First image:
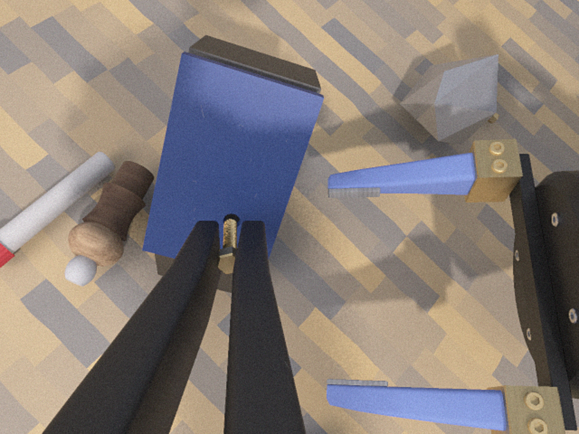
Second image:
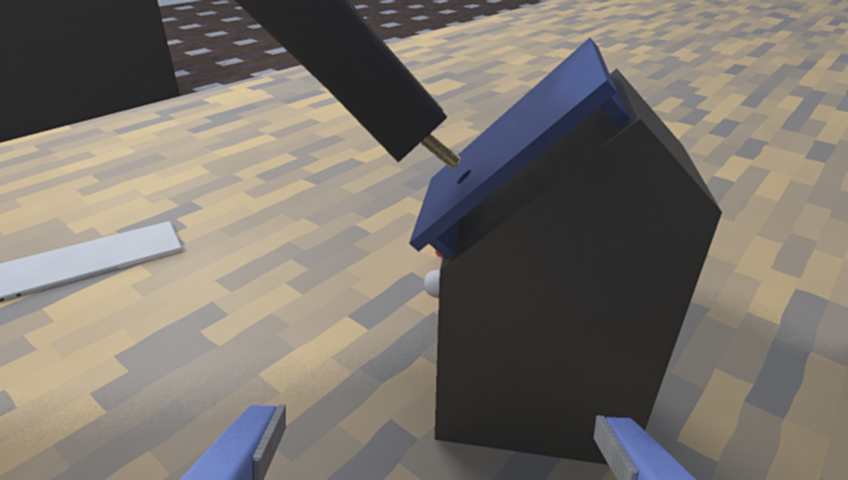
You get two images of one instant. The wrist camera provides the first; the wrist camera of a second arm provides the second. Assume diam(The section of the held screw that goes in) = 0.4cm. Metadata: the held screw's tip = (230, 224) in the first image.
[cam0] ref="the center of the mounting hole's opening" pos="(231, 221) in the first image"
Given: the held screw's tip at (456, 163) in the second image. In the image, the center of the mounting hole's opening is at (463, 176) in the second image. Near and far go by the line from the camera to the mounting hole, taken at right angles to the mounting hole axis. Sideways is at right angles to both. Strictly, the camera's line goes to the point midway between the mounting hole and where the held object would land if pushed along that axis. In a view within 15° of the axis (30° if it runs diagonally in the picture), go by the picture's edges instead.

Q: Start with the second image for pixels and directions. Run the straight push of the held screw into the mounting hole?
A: No. Tilt the held screw's rear end 4 degrees toward the top of the picture and 4 degrees away from the viewer, pivoting on its leading end. Move the held screw 1 mm toward the bottom of the picture. Then push it straight in.
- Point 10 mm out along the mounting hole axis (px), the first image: (228, 237)
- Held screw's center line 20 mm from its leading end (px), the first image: (229, 264)
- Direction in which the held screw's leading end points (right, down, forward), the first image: [-0.08, -0.51, 0.86]
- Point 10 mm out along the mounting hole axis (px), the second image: (437, 151)
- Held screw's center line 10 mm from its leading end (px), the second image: (428, 140)
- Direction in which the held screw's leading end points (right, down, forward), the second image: [0.76, 0.56, 0.33]
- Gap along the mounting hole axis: 4 mm
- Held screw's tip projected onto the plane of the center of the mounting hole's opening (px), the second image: (466, 174)
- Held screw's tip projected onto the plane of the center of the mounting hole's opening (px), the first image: (231, 218)
